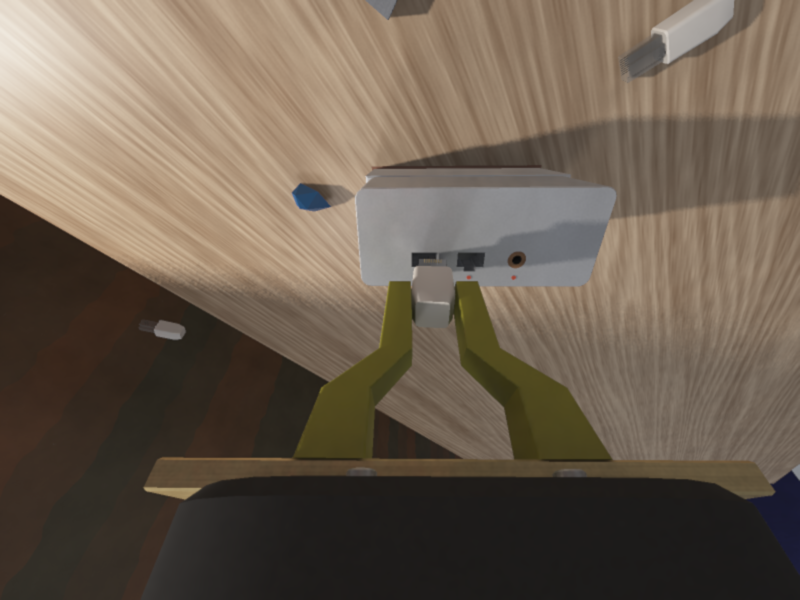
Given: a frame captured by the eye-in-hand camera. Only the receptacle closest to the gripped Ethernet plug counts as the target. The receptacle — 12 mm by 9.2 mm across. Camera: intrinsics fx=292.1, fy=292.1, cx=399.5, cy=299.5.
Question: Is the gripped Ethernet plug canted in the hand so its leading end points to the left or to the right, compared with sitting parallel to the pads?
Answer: right
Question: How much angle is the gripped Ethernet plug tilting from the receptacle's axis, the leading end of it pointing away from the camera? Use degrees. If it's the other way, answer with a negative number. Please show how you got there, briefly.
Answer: If it were straight, the gripped Ethernet plug would be seen about 22° from end-on
It's seen about 24° from end-on
Its back end leans 24 - 22 = 2° further from the camera, so its leading end points nearer to the camera
Answer: -2
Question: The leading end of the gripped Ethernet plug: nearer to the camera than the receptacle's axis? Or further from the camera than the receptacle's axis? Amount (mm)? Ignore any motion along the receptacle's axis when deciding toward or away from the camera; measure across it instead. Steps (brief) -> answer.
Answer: Leading end at (432, 265), receptacle at (425, 259)
Gap along the axis ≈ 3.9 mm
Pushed straight in, it lands at (431, 262)
Its miss has a component of 4.1 px further from the camera
Scale that way ≈ 2.09 px/mm
Offset = 4.1 / 2.09 = 2.0 mm
Answer: 2.0 mm further
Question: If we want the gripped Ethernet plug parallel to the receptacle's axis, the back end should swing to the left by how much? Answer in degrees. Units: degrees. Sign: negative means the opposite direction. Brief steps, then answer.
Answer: Leading end at (432, 265)
30 mm back along its center line: (432, 300)
If it were straight, that would be at (438, 298)
The difference has a component of 6.6 px to the left
At about 2.89 px/mm, that's 6.6 / 2.89 = 2.3 mm
Its back end leans asin(2.3 / 30) = 4° that way, so its leading end points to the right
Answer: -4
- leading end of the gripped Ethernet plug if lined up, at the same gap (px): (425, 262)
